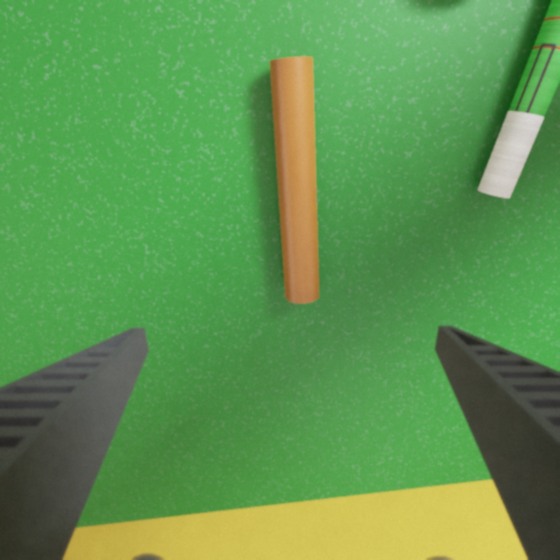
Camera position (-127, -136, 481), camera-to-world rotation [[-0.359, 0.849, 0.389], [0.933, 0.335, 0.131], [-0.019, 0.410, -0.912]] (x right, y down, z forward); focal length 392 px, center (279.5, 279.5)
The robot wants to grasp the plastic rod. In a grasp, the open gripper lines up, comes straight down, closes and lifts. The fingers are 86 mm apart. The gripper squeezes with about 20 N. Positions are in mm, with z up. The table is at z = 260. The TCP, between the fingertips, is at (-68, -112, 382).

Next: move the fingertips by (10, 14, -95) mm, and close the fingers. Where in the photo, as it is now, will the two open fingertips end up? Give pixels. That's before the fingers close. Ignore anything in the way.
(226, 265) and (387, 263)

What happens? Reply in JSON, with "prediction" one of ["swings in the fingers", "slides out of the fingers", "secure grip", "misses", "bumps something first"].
{"prediction": "misses"}

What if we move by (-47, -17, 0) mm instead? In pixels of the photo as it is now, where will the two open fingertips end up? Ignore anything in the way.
(123, 170) and (474, 164)

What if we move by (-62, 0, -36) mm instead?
(227, 125) and (497, 120)

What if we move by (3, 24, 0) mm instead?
(221, 370) and (501, 369)

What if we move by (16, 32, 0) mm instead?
(230, 407) and (497, 407)

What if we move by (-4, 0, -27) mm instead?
(174, 289) and (416, 287)

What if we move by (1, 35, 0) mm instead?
(254, 376) and (534, 375)

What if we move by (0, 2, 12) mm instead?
(139, 365) and (458, 364)

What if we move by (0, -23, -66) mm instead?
(146, 241) and (339, 239)
